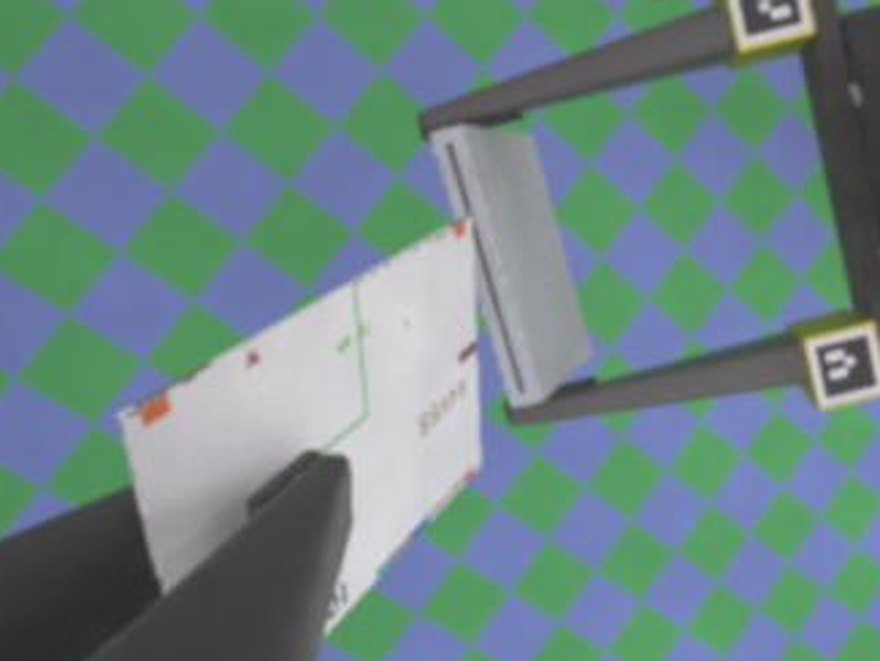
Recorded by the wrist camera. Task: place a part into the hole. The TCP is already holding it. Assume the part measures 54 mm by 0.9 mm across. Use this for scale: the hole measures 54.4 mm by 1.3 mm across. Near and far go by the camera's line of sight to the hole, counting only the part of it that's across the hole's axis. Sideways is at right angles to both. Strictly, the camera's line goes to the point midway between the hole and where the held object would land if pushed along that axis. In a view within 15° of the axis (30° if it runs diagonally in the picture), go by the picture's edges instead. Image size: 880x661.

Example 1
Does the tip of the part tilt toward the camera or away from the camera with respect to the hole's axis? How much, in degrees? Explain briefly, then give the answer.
Tip at (475, 348)
30 mm back along its center line: (398, 413)
If it were straight, that would be at (421, 378)
The difference has a component of 39.2 px away from the camera
At about 5.52 px/mm, that's 39.2 / 5.52 = 7.1 mm
Its back end leans asin(7.1 / 30) = 14° that way, so its tip points toward the camera
=> toward, 14°
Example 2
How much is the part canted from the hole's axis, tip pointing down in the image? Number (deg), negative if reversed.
-7
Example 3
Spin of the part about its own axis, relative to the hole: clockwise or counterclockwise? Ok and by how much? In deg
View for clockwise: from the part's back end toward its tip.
clockwise, 21°
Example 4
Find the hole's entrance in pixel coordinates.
(486, 271)
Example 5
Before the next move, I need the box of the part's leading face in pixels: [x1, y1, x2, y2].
[468, 221, 480, 459]
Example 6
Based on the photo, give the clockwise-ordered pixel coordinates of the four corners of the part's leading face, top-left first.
(468, 221), (473, 222), (480, 459), (476, 458)
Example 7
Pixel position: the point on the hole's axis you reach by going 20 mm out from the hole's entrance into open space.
(456, 281)
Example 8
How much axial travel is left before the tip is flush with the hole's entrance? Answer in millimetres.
18.8 mm
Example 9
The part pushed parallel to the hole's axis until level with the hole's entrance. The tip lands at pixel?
(501, 333)
